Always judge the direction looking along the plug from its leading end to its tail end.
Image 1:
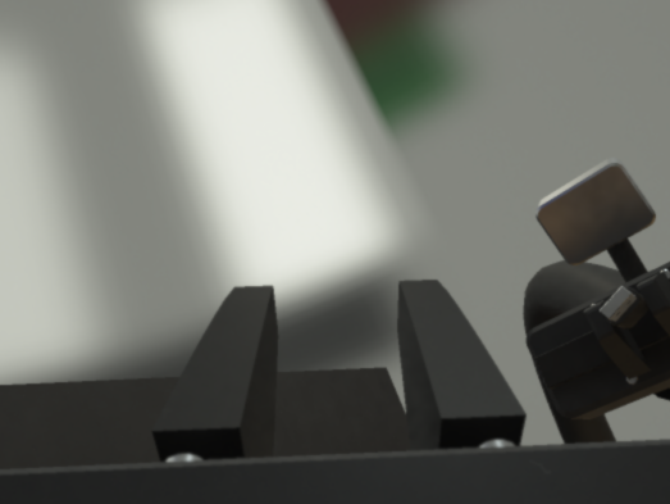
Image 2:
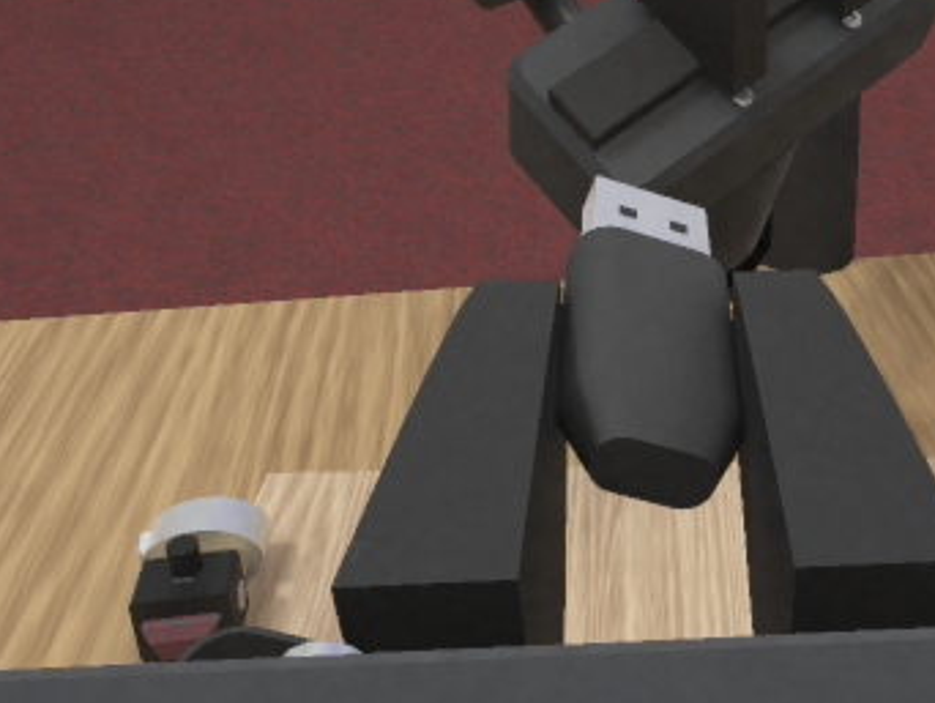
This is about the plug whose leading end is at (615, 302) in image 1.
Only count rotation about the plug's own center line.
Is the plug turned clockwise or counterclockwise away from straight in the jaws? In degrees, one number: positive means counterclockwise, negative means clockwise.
21.9
